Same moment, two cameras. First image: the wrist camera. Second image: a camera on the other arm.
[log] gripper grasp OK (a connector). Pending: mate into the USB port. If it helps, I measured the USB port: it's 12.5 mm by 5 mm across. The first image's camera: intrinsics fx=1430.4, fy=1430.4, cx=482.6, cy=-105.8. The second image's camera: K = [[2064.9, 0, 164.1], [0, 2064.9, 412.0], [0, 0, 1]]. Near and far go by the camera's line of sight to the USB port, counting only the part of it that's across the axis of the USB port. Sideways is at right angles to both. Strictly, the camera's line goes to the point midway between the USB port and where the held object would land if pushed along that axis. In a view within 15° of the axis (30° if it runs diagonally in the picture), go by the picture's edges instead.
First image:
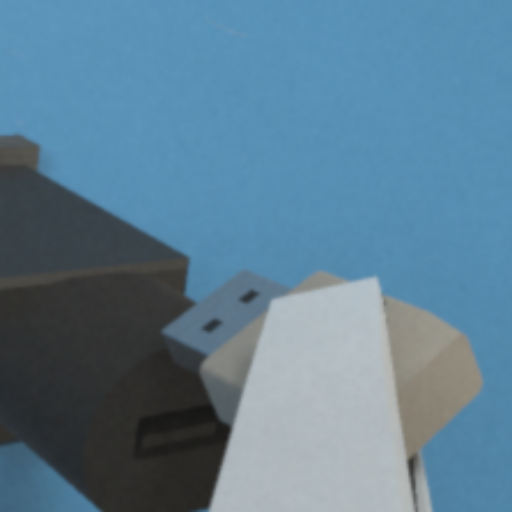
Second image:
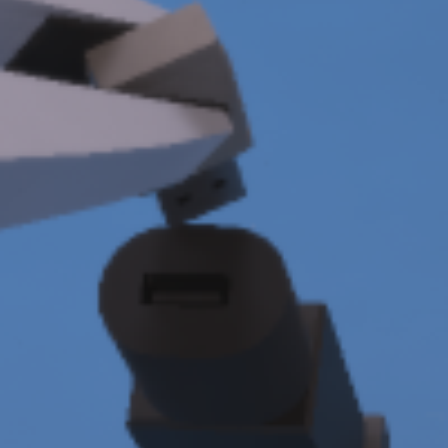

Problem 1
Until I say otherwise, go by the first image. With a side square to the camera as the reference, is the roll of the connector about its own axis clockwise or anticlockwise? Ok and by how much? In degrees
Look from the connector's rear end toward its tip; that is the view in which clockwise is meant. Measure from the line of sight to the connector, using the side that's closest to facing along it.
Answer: clockwise, 34°
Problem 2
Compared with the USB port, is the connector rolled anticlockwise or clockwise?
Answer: anticlockwise
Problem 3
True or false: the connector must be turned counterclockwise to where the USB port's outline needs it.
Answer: False
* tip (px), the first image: [209, 314]
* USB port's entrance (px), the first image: [184, 429]
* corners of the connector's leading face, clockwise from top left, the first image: [159, 330], [243, 267], [256, 299], [173, 363]
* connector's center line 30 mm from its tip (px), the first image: [377, 391]
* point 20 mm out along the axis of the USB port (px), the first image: [286, 505]
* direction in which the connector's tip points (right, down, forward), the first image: [-0.69, -0.04, 0.72]
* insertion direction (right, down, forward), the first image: [-0.68, -0.12, 0.72]
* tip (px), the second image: [203, 201]
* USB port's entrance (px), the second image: [185, 289]
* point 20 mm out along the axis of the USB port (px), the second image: [154, 222]
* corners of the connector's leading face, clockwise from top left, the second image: [158, 207], [236, 172], [248, 196], [169, 231]
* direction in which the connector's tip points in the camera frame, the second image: [0.20, 0.45, 0.87]
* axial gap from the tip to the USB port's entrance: 0.5 mm
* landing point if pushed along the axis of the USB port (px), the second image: [203, 203]
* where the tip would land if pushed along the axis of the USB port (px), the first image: [206, 313]
